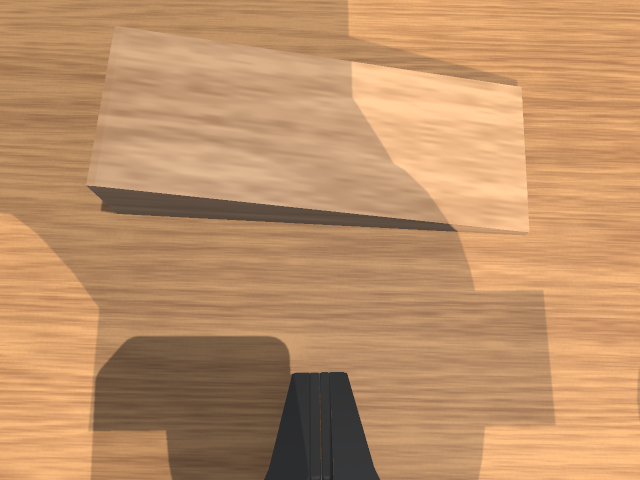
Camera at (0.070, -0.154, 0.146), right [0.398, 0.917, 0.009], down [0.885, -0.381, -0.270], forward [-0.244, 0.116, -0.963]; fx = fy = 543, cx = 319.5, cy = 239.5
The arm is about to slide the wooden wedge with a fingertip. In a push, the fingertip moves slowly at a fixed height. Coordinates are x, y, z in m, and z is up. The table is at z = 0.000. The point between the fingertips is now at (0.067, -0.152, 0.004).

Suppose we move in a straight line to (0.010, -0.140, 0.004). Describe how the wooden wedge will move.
It slides along with almost no turn.

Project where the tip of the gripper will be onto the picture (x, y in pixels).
(277, 168)
